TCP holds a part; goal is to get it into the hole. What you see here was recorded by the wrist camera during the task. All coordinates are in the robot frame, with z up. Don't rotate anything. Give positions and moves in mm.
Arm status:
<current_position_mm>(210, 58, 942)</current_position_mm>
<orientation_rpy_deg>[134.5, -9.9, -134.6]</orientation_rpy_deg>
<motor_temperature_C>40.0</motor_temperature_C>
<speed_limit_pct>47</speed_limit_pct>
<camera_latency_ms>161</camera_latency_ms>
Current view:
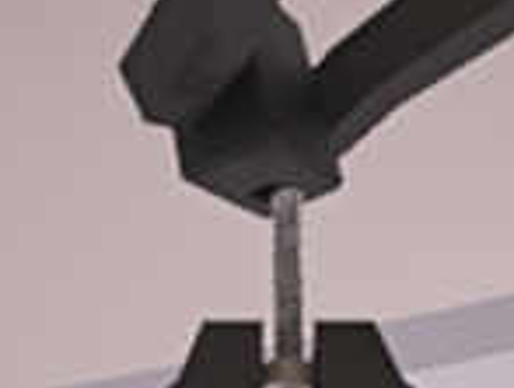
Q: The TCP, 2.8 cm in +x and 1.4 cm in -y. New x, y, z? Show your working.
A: Now at (210, 58, 942)
Move by (28, -14, 0)
x: 210 + 28 = 238
y: 58 - 14 = 44
z: 942 + 0 = 942
Final answer: (238, 44, 942)
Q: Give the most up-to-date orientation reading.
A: [134.5, -9.9, -134.6]
